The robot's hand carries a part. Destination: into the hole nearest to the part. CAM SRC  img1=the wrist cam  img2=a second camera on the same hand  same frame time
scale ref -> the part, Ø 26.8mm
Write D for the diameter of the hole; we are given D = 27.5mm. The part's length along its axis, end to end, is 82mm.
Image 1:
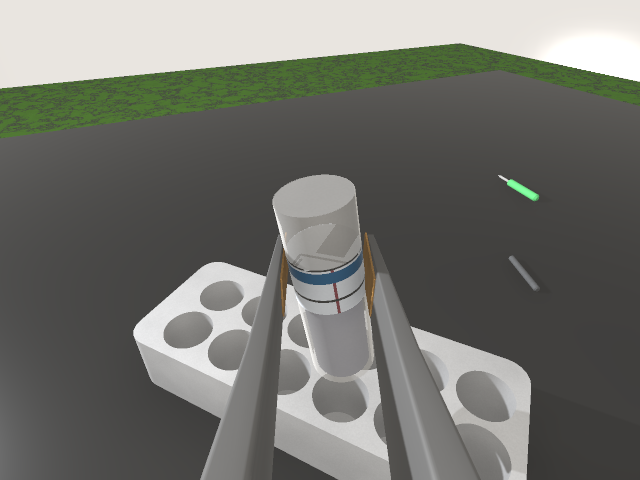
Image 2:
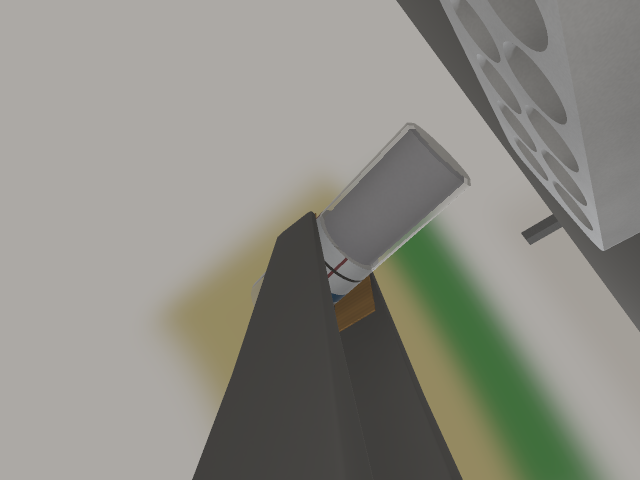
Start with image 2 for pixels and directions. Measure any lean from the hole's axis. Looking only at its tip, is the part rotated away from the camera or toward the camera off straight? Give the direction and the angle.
Toward the camera, 4°
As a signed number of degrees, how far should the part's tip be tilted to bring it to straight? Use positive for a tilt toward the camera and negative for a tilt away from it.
-4°
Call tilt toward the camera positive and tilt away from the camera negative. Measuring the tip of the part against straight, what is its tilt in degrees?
+4°
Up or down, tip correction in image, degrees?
Down 8°
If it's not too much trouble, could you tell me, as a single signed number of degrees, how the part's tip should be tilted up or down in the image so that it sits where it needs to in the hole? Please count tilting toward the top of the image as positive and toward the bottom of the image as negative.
-8°
